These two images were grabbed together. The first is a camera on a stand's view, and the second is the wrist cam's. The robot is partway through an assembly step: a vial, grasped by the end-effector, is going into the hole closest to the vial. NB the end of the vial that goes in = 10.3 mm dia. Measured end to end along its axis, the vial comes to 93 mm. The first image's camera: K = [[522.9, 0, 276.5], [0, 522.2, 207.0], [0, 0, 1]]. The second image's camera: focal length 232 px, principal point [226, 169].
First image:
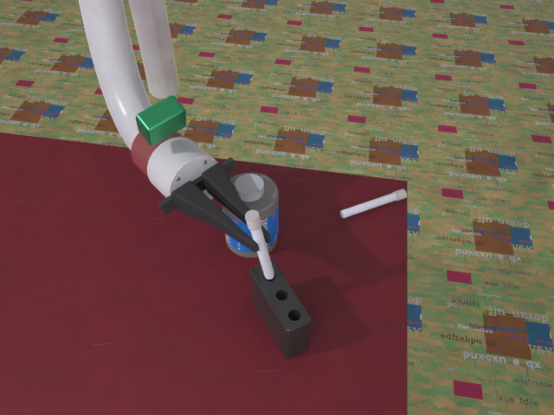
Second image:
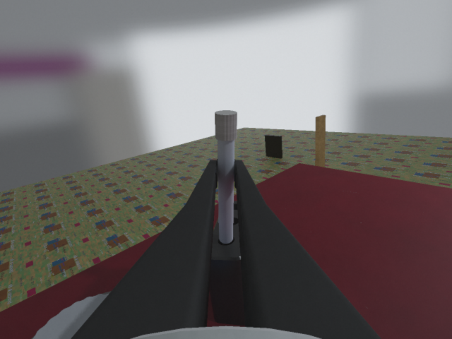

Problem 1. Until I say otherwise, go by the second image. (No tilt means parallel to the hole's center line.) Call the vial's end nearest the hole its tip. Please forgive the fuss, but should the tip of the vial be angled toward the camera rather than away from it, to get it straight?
Yes

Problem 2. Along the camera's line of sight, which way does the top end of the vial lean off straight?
Toward the camera

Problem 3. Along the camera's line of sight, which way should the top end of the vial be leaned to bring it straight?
Away from the camera

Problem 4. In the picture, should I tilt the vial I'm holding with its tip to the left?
No

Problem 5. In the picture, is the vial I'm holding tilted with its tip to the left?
Yes

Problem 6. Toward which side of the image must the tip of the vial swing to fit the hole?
Right
